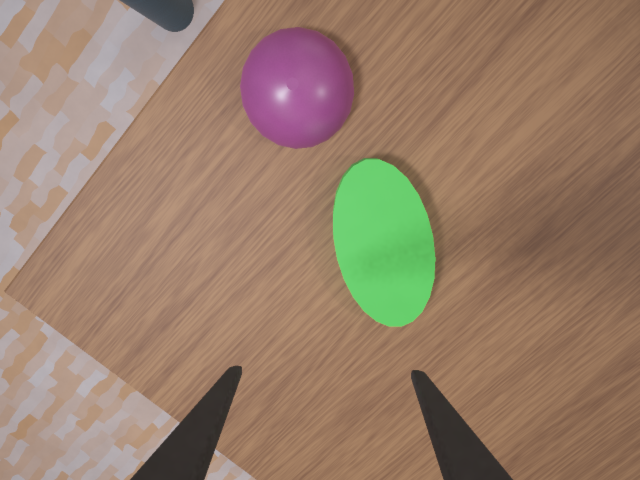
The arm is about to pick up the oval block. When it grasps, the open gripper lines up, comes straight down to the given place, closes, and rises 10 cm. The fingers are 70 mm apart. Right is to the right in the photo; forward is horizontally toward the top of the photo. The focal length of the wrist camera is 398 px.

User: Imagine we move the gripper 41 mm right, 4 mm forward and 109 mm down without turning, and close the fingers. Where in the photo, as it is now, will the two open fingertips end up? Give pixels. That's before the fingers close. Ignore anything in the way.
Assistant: (336, 273) and (440, 275)

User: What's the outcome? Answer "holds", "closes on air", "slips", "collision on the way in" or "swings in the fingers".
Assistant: holds

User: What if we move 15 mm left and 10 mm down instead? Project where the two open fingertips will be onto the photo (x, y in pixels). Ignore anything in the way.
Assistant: (213, 357) and (372, 360)

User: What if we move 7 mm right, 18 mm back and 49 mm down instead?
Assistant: (274, 347) and (403, 350)

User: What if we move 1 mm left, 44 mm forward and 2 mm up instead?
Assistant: (231, 271) and (415, 274)

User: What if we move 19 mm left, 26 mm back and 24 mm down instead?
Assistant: (216, 389) and (358, 392)
